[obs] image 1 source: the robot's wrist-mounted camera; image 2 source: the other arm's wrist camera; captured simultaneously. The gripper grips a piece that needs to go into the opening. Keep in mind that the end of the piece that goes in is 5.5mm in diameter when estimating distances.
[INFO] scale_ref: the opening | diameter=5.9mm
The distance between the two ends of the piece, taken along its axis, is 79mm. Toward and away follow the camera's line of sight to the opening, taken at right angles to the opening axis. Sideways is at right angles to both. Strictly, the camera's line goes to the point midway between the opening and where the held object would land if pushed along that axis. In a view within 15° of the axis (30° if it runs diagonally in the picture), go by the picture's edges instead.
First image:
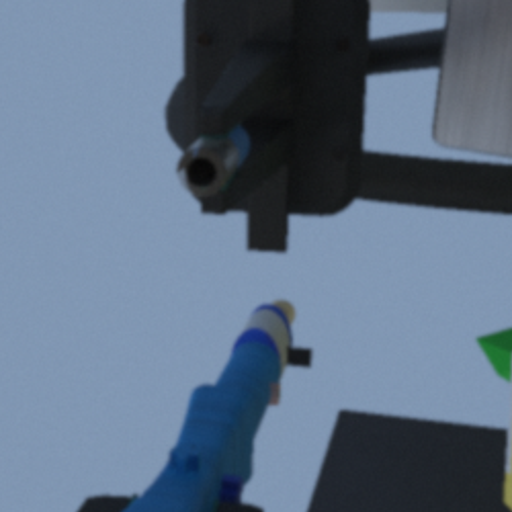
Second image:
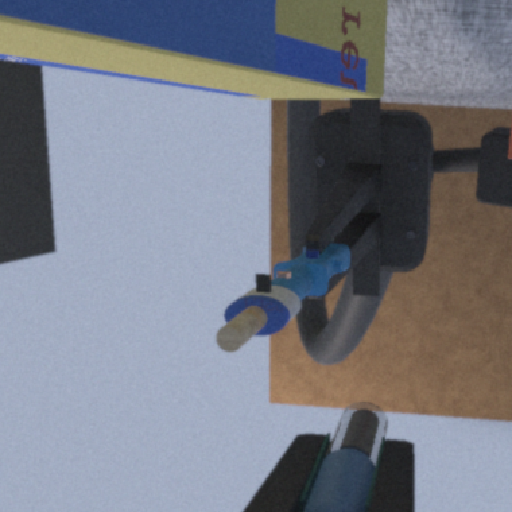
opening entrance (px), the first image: (201, 172)
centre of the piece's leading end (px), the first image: (282, 312)
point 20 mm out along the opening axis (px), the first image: (177, 198)
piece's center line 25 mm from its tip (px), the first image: (255, 366)
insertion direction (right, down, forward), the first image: [0.11, -0.28, 0.95]
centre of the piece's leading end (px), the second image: (228, 339)
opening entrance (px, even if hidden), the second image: (364, 421)
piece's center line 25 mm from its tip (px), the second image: (272, 303)
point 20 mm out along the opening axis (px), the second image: (379, 374)
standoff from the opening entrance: 0.3 mm
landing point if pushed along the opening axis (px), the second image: (228, 340)
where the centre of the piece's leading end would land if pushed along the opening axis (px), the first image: (282, 311)

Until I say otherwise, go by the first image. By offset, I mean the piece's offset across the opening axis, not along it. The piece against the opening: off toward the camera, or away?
away

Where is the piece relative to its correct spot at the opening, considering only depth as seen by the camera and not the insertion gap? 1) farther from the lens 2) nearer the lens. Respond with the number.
1

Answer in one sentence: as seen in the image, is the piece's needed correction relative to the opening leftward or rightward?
Its needed correction is leftward.

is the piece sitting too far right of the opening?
yes

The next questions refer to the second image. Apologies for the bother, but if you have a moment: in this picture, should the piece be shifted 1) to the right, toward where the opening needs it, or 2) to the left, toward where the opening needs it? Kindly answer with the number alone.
1

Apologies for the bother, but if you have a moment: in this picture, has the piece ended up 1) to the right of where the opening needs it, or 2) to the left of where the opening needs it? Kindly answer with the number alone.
2
